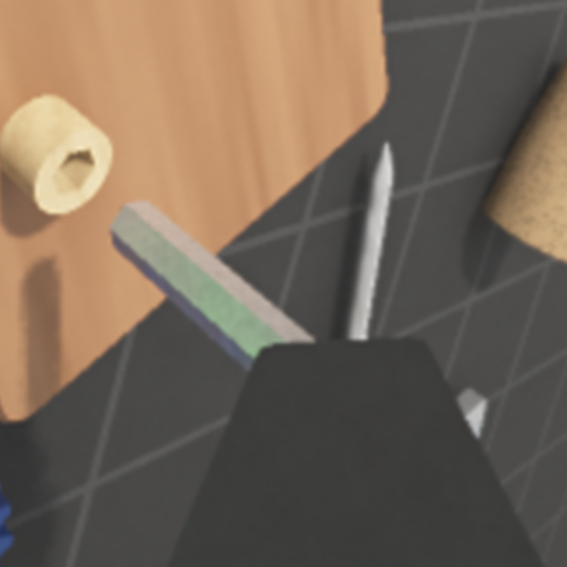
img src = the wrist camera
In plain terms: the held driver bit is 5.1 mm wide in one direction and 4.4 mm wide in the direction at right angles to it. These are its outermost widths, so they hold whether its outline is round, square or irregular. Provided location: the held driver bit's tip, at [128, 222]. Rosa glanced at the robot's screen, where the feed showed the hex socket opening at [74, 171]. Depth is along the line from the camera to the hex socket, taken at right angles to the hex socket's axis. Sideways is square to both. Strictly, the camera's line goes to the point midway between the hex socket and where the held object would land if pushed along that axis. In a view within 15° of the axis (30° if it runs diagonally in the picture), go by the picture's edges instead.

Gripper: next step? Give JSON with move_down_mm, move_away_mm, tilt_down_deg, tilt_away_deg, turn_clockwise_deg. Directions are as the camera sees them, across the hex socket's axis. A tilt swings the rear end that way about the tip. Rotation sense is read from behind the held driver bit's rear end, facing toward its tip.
{"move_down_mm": -0.1, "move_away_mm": 0.0, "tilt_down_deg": 1, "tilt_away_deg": 3, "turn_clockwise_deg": -3}
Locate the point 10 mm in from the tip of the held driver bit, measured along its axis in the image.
[196, 281]
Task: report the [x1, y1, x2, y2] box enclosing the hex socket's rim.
[53, 149, 95, 194]
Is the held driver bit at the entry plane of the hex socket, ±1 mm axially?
No
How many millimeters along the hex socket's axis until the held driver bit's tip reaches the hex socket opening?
9.0 mm
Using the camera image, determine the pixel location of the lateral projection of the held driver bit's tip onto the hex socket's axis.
[128, 221]
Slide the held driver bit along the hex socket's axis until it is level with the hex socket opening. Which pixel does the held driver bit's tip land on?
[73, 172]
